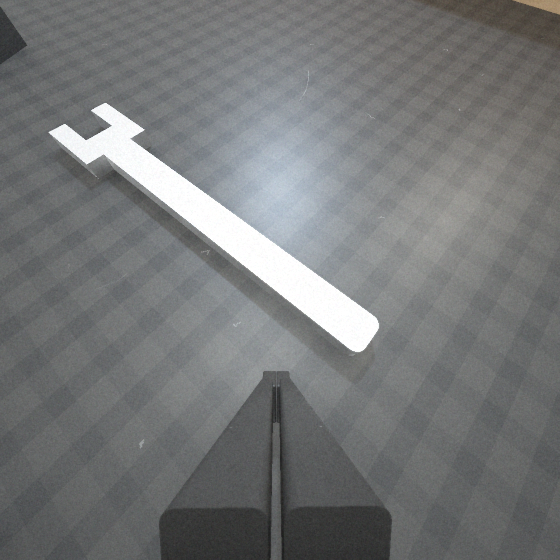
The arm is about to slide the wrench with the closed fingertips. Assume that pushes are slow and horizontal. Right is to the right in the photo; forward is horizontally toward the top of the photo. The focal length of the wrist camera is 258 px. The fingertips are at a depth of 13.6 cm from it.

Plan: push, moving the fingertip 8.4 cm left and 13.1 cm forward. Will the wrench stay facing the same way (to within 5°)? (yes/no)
yes

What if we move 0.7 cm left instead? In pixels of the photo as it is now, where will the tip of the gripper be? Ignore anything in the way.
[262, 387]

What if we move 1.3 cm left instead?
[250, 387]

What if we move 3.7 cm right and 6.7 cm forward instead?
[334, 275]
